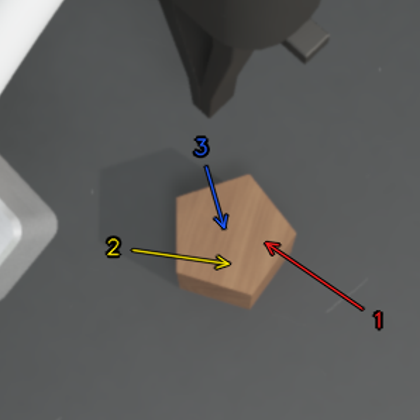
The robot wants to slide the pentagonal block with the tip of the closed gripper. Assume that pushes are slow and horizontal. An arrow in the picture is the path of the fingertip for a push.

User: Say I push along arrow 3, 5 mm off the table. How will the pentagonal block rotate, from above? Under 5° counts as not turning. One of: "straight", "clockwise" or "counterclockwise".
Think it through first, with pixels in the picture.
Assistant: The push goes from (206, 166) to (224, 227).
In the picture, it goes mostly down.
The center of mass is at (229, 243). Projected to the push's height, it's at (229, 250).
The push's line passes through the center of mass.
Pushing down, through the center of mass, slides it with almost no turn.
Answer: straight
